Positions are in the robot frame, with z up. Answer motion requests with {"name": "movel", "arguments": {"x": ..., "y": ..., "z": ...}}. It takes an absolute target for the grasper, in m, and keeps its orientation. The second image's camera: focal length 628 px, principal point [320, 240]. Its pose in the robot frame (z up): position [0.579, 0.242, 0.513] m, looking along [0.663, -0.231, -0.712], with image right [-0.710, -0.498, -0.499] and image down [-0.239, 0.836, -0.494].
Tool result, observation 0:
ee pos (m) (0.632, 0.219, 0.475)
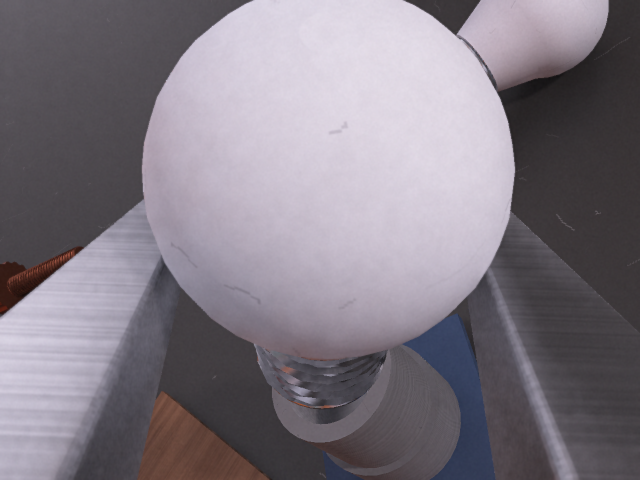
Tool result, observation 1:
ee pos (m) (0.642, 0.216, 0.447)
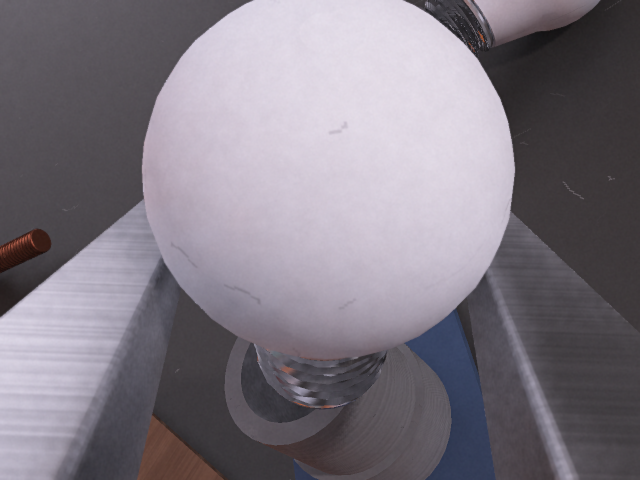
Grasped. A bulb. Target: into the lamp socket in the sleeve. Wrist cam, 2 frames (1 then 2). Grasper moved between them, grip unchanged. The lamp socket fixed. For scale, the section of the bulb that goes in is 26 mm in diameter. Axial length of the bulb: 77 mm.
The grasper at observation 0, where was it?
(0.632, 0.219, 0.475)
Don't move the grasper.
{"name": "movel", "arguments": {"x": 0.642, "y": 0.216, "z": 0.447}}
